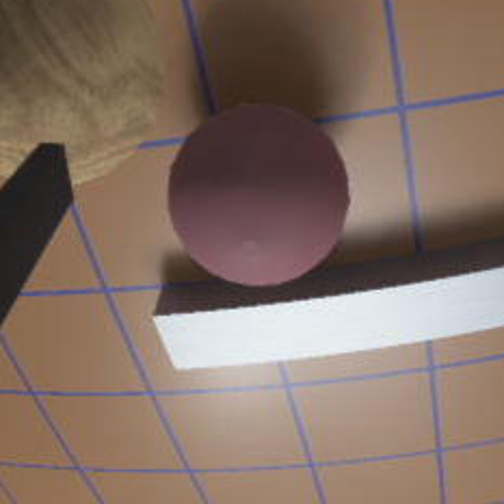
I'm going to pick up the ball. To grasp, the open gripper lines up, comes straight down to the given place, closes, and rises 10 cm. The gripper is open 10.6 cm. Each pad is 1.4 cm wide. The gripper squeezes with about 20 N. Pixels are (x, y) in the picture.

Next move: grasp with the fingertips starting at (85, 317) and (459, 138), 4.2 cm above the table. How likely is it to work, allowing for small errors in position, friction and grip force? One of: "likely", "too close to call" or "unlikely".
unlikely
